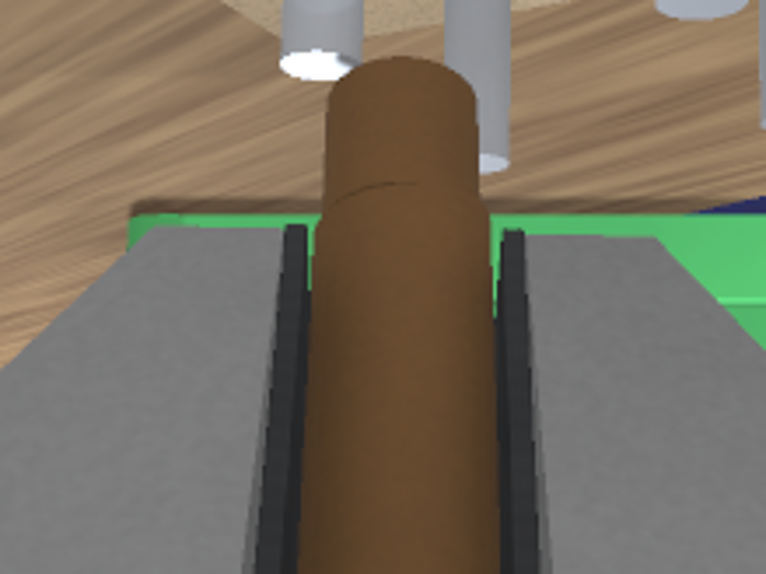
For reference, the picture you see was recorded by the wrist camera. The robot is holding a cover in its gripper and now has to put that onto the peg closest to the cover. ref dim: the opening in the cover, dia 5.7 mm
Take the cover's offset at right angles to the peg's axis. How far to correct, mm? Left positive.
5.4 mm
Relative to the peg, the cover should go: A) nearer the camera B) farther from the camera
A
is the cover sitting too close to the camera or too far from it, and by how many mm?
too far from the camera, 1.7 mm
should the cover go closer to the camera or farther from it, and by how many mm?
closer to the camera, 1.7 mm
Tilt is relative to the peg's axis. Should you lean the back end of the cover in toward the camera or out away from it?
away
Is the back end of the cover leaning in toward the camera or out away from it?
toward
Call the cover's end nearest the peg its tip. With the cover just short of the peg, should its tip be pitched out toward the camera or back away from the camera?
Out toward the camera
